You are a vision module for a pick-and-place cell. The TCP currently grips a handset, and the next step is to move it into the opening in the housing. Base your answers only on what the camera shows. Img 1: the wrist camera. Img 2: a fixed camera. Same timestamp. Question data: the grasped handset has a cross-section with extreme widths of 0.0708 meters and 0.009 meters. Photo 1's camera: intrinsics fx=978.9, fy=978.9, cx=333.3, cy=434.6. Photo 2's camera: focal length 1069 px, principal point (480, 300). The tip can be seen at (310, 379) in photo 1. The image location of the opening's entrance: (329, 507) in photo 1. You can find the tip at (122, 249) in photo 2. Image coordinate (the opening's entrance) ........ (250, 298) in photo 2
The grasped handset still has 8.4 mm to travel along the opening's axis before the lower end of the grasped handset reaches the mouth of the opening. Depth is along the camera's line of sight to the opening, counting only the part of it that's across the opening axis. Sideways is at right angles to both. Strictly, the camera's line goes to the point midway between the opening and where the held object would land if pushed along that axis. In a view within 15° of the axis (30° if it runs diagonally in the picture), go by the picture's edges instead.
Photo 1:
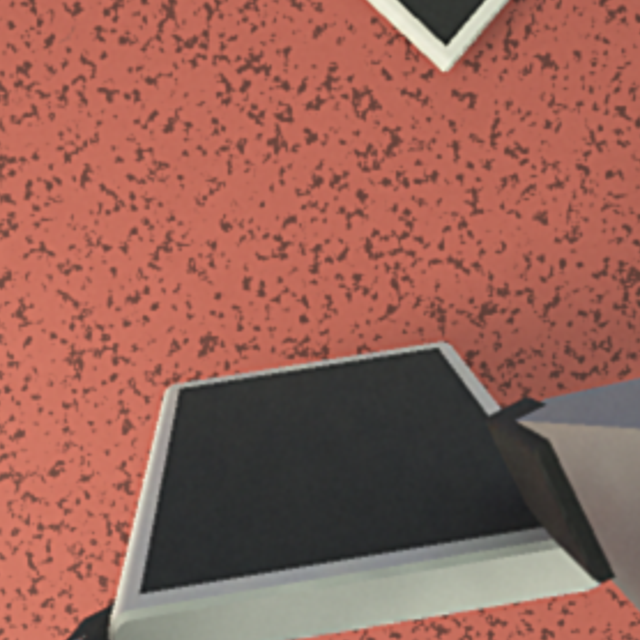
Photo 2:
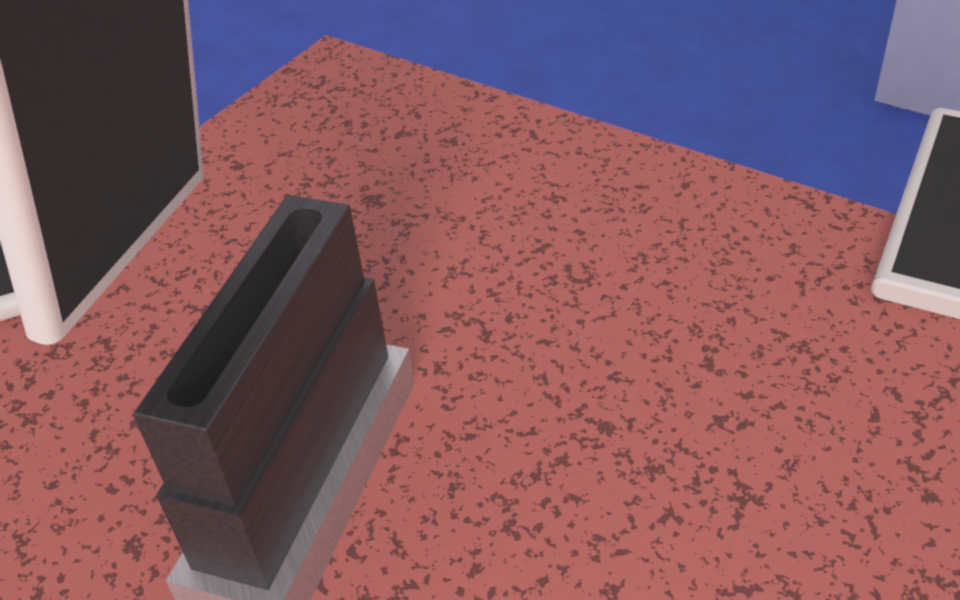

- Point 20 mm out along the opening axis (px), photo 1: (331, 528)
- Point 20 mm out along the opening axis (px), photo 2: (232, 237)
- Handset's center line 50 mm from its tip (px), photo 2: (94, 81)
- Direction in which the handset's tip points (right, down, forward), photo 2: [-0.11, 0.70, 0.71]
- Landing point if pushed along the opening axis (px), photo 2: (132, 274)
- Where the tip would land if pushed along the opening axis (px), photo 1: (310, 375)
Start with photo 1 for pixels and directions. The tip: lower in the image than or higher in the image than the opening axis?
Higher
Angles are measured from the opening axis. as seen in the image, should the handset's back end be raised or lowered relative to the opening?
it should be raised.
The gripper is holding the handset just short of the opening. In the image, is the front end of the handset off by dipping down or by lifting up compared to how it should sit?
up
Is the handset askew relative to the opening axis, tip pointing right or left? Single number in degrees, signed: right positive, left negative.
-4
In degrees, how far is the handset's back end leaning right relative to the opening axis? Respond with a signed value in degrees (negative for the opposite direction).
4
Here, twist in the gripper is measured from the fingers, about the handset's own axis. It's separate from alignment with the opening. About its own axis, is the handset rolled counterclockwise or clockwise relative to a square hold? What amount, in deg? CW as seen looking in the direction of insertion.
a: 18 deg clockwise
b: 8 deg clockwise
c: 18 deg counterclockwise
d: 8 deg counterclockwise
a
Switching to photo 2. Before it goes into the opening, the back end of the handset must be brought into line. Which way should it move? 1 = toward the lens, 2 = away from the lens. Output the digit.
2
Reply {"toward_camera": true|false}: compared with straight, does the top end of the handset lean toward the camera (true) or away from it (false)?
{"toward_camera": true}
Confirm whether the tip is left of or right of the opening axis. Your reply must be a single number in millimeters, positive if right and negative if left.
-25.3
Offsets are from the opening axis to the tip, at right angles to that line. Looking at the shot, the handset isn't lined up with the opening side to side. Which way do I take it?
Right
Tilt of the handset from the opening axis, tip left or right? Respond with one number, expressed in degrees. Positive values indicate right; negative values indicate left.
-9
